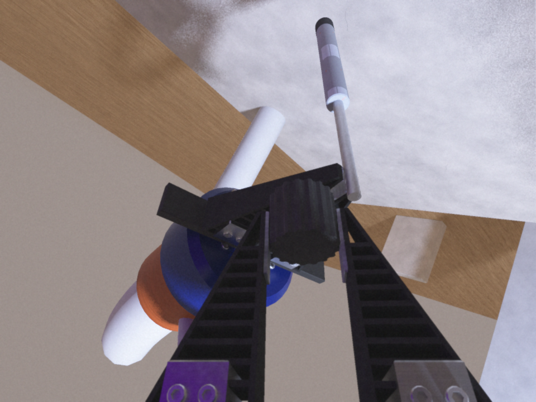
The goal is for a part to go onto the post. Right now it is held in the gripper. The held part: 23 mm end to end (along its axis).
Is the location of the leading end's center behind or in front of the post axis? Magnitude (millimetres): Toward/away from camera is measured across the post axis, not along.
14.2 mm in front

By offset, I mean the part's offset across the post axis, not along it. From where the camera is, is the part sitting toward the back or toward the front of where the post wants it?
front

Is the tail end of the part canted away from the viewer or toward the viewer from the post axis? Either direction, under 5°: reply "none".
none

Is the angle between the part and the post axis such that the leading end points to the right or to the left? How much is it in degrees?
1° left
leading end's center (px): (301, 199)
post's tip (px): (354, 196)
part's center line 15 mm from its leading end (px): (303, 231)
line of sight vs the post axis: 51°
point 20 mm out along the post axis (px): (361, 234)
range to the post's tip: 15.3 cm
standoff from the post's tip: 10.0 mm
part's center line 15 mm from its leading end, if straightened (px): (302, 230)
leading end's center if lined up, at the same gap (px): (357, 215)
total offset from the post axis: 26.2 mm
